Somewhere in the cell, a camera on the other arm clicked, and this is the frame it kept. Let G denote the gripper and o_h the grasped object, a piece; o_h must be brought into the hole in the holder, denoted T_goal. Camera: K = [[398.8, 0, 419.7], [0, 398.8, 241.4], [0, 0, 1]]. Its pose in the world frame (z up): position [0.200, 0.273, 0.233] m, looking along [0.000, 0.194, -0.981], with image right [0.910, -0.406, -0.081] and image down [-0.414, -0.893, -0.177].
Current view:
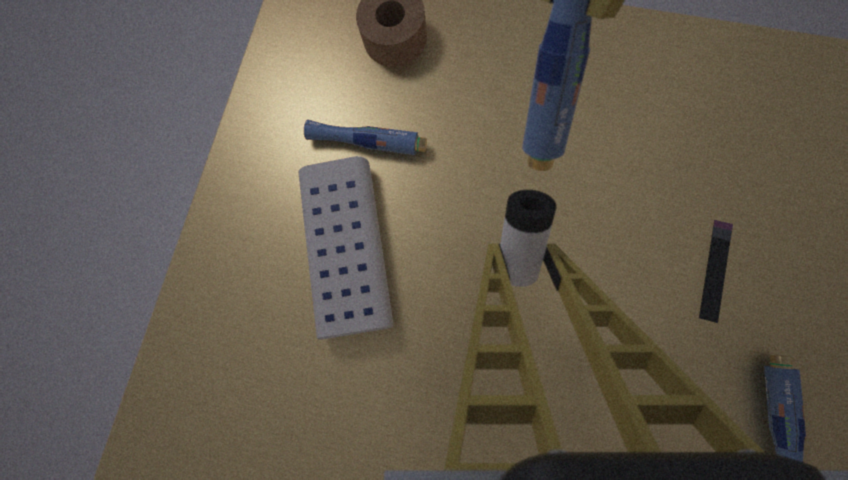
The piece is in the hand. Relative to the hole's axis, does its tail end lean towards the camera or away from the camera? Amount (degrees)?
0 degrees

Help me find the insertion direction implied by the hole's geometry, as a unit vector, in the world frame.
[-0.29, -0.54, -0.79]

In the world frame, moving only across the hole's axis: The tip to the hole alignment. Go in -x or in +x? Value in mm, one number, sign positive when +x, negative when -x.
1.1

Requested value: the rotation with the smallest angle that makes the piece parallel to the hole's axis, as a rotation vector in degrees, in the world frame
[0, 0, 0]

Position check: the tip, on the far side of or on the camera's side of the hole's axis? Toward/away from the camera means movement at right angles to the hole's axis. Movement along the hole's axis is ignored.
Camera's side

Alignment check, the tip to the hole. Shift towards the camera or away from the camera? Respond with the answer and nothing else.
Away
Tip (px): [540, 164]
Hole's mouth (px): [531, 203]
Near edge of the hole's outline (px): [530, 210]
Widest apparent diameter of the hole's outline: 25 px
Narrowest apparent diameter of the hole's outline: 14 px
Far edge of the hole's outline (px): [533, 196]
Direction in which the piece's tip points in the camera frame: [0.02, 0.74, 0.67]
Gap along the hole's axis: 17.7 mm
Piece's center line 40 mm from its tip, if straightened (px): [567, 35]
